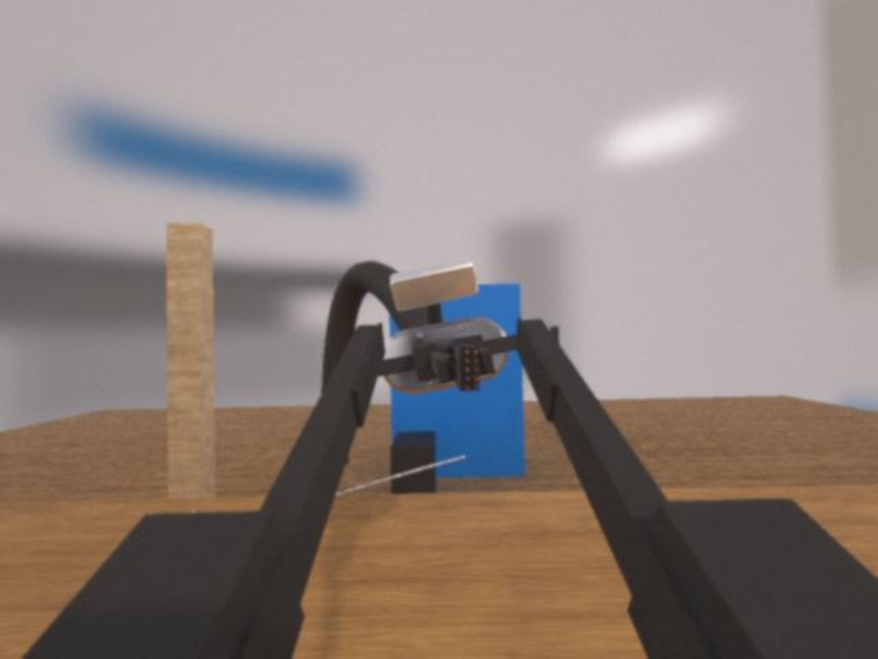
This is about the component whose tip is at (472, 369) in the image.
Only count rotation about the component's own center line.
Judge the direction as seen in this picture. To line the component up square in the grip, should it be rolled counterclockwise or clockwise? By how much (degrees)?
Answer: Counterclockwise, 9°

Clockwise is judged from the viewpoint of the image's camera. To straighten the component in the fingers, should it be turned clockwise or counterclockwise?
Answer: Counterclockwise

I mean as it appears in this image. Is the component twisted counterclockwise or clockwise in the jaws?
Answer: Clockwise
